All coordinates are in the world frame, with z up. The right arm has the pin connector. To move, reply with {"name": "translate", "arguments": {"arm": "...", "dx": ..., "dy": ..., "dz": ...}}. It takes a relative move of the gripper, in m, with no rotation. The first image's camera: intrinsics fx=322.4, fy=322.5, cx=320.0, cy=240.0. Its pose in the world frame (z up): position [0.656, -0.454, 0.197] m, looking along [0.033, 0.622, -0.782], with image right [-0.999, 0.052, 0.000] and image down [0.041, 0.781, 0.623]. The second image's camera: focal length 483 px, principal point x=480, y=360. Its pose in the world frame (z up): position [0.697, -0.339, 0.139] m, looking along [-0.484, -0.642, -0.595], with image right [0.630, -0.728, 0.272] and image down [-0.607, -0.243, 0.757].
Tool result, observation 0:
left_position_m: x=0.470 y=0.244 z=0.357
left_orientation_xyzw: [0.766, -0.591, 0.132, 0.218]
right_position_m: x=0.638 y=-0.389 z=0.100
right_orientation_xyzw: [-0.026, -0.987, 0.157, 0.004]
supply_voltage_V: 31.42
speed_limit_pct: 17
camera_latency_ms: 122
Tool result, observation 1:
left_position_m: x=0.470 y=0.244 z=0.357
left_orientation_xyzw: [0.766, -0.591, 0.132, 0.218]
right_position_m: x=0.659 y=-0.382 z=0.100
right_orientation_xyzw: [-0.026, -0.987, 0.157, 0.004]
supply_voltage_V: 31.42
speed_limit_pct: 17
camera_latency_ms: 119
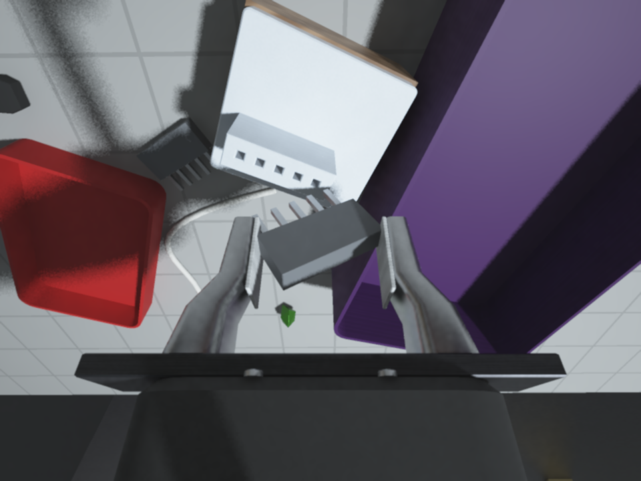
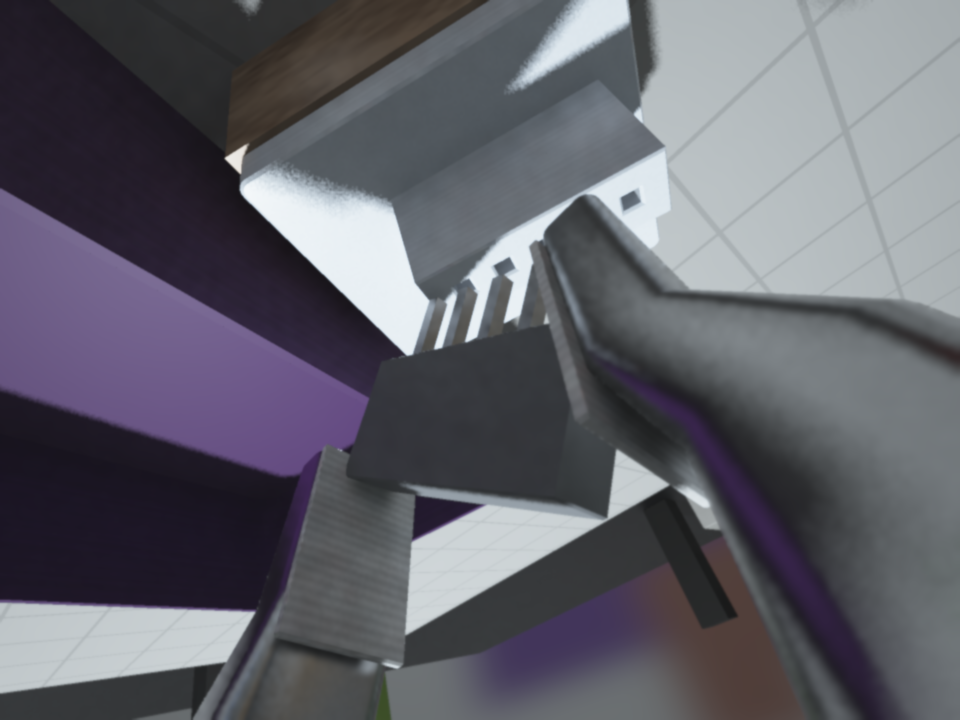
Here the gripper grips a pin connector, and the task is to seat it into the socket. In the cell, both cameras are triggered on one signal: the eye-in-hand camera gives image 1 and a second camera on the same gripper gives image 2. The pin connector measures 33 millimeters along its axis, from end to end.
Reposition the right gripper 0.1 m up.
{"name": "translate", "arguments": {"arm": "right", "dx": 0.000, "dy": 0.000, "dz": 0.100}}
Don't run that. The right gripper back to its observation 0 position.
{"name": "translate", "arguments": {"arm": "right", "dx": -0.021, "dy": -0.007, "dz": 0.000}}
